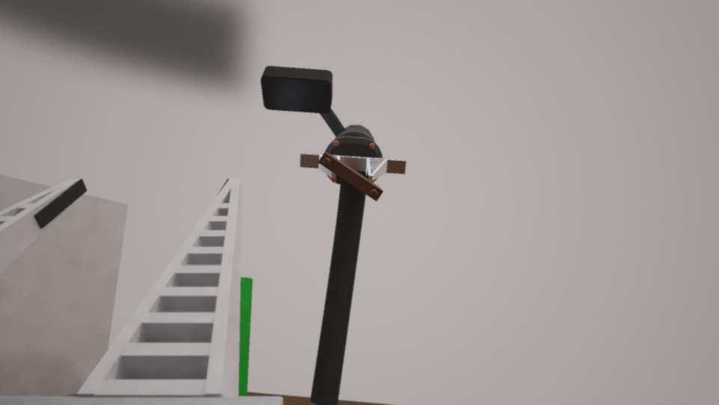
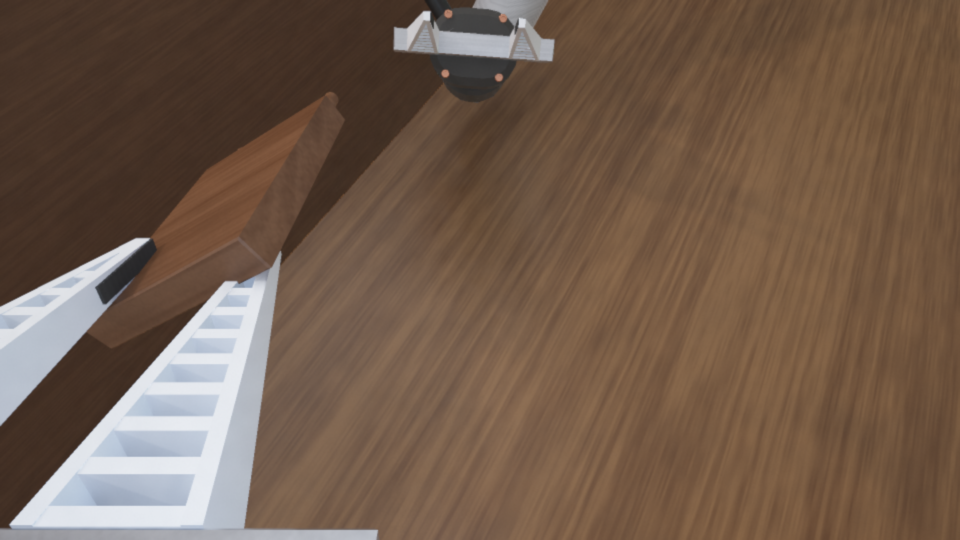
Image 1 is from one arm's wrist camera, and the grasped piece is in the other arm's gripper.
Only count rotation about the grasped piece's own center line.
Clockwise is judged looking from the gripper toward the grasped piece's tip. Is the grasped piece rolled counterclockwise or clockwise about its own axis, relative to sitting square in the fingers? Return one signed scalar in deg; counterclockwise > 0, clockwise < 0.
30
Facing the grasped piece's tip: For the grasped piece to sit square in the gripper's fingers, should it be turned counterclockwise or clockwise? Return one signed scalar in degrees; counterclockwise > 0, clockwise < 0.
30
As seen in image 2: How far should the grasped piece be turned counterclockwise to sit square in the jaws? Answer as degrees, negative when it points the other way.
-30
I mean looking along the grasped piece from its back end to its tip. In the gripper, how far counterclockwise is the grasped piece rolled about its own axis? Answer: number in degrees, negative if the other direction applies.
30
